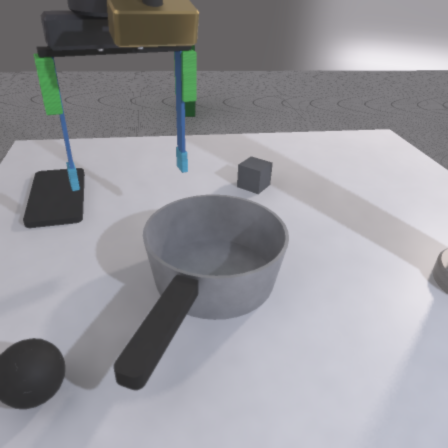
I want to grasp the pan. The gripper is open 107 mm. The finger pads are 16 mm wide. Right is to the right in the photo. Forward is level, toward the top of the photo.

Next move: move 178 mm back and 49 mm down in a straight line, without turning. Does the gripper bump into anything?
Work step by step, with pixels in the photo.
Path of the gripper's tip: (131, 177) to (92, 342)
Height above the table: 87 mm to 37 mm
After 127 mm, a finger hits the pan at (170, 268).
Answer: Yes
